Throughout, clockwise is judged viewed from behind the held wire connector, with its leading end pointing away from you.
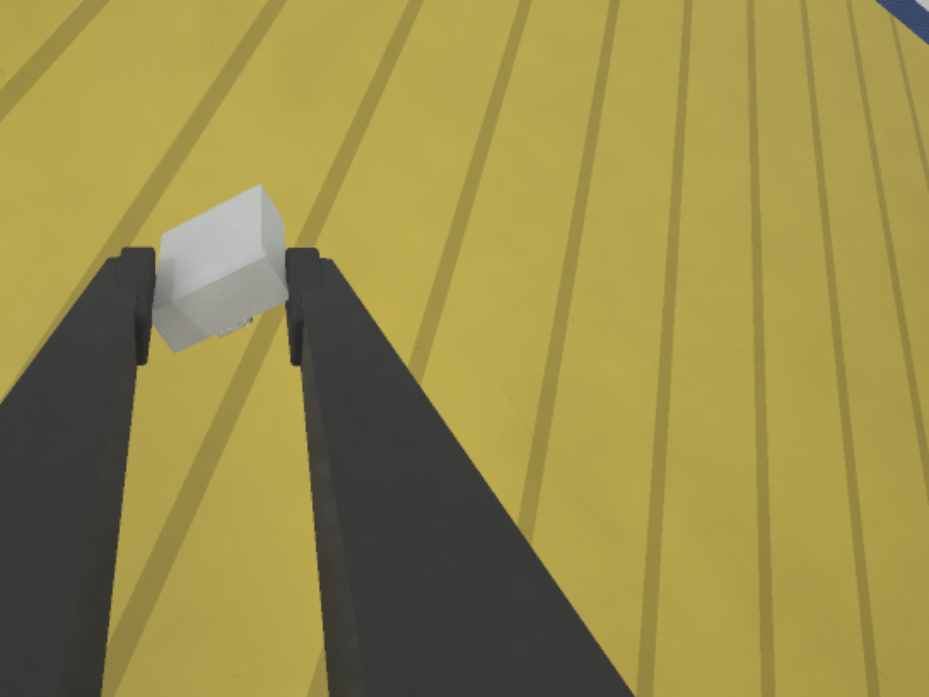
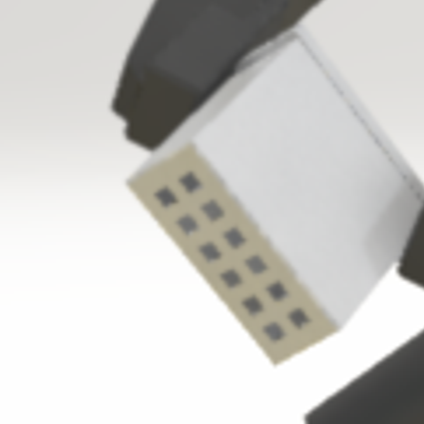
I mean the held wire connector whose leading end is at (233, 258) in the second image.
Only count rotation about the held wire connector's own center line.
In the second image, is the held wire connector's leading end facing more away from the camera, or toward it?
toward
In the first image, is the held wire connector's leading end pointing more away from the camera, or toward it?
away
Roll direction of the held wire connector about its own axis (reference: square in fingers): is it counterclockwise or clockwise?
counterclockwise
